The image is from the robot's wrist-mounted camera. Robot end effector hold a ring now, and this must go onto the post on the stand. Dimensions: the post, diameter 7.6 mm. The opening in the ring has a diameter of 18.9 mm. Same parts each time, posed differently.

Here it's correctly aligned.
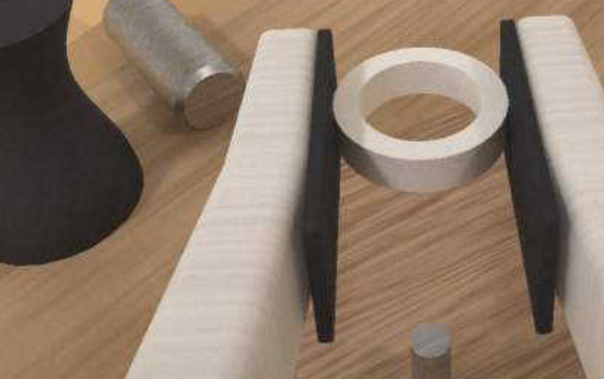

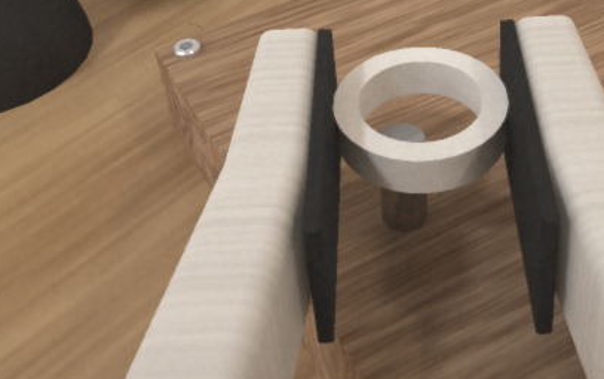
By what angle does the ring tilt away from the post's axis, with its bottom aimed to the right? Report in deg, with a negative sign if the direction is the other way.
0

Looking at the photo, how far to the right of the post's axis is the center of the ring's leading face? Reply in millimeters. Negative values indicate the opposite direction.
+3.3

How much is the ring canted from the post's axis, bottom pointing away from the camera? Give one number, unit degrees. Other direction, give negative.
0
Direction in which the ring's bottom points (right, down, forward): [0.06, 0.84, 0.54]

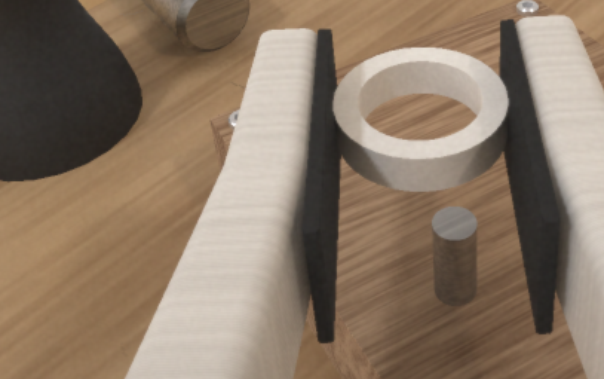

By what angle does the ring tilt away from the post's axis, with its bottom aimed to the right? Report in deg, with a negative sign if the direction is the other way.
0

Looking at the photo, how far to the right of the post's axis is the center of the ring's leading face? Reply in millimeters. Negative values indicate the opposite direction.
-4.9

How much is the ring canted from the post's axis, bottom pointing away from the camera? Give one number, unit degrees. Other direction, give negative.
0
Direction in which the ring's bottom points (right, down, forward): [0.06, 0.85, 0.53]

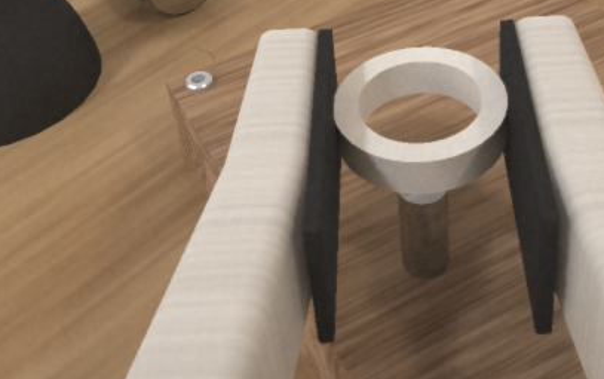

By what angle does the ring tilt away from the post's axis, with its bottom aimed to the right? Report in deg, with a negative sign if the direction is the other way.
+1

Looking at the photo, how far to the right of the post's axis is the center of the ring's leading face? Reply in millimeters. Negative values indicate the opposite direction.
+0.4

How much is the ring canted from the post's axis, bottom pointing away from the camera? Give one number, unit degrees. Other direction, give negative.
+1
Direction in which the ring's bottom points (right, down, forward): [0.09, 0.83, 0.54]

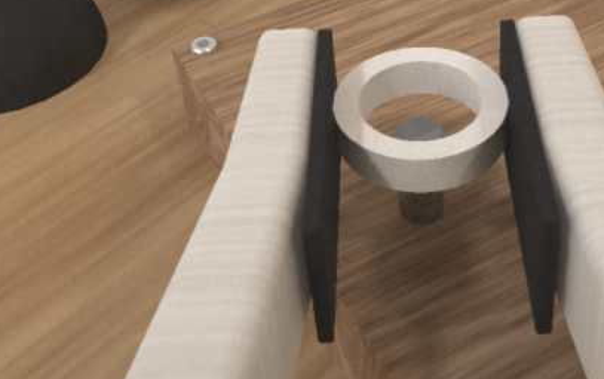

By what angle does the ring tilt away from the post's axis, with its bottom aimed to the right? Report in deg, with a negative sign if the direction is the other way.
0

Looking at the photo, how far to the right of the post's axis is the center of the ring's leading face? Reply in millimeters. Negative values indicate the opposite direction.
+0.5

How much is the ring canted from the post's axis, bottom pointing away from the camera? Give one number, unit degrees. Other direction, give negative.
0
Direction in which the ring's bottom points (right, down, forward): [0.06, 0.84, 0.53]

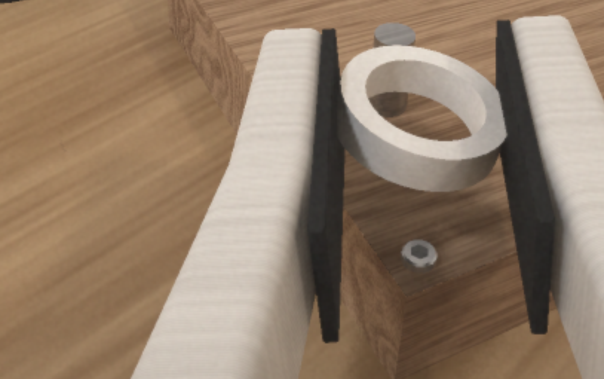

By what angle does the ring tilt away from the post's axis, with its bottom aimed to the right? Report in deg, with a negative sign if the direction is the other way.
-9

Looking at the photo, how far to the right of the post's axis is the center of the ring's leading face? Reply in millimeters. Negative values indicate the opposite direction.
+5.3

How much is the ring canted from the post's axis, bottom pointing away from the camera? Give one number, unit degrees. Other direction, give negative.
-2
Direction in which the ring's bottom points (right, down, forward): [-0.23, 0.83, 0.50]

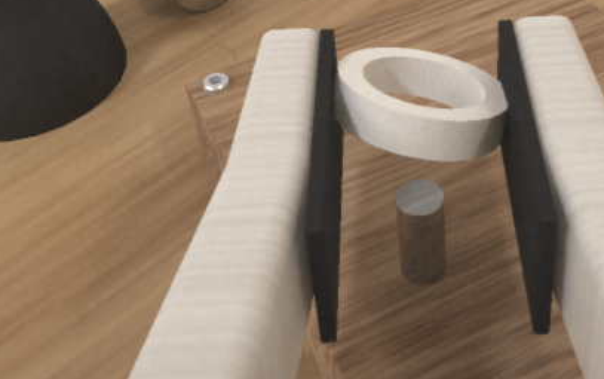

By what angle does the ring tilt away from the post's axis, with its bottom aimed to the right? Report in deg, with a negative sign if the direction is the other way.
-14

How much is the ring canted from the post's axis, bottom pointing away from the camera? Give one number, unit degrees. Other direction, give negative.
-17
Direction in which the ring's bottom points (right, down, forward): [-0.17, 0.94, 0.28]

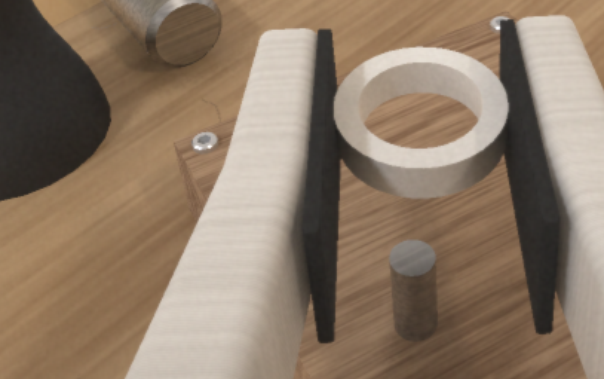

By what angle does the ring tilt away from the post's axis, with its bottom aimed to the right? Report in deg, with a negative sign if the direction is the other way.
0

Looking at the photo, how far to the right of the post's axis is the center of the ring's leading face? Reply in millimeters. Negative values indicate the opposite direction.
+2.4

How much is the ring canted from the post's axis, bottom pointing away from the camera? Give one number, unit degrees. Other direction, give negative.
+4
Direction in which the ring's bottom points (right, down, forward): [0.06, 0.81, 0.58]
